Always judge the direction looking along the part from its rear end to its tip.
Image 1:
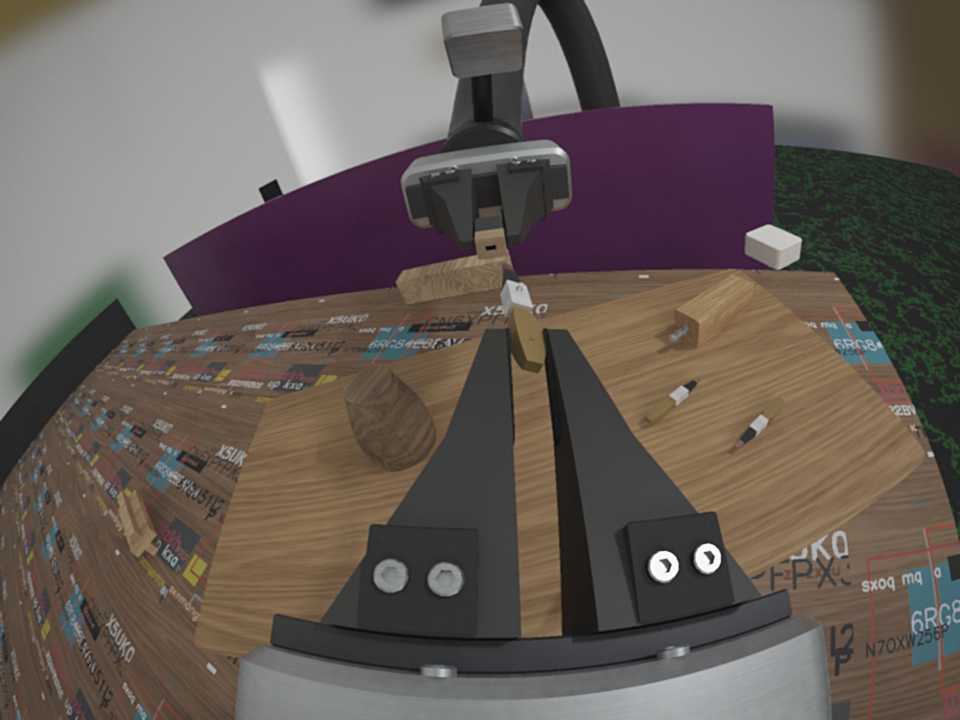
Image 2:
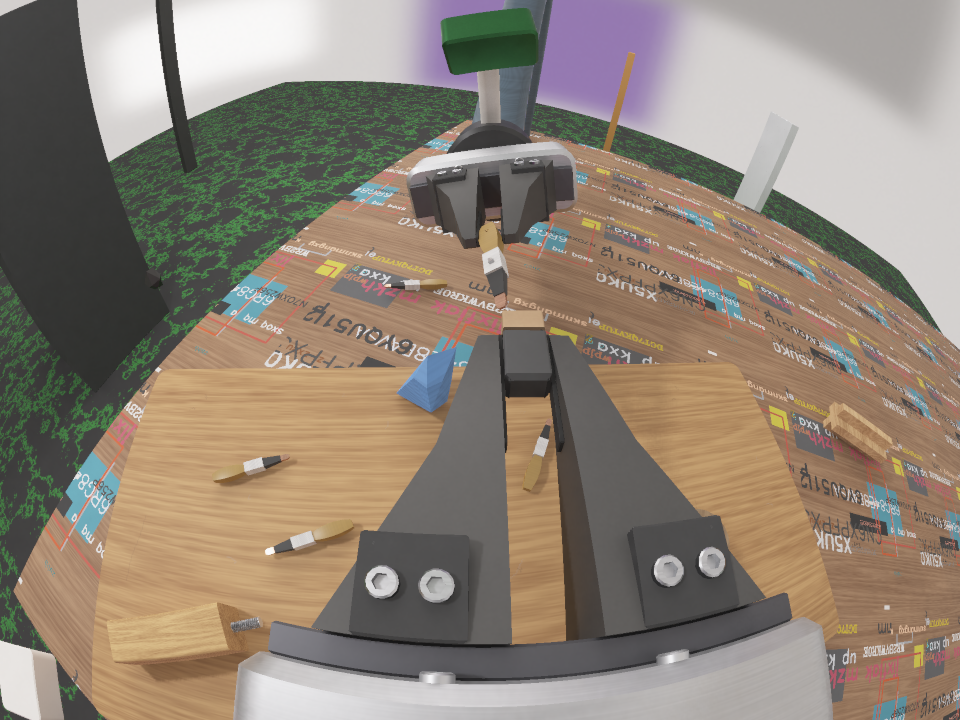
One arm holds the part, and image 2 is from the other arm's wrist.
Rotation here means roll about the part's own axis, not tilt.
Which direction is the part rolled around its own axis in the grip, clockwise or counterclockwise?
Clockwise
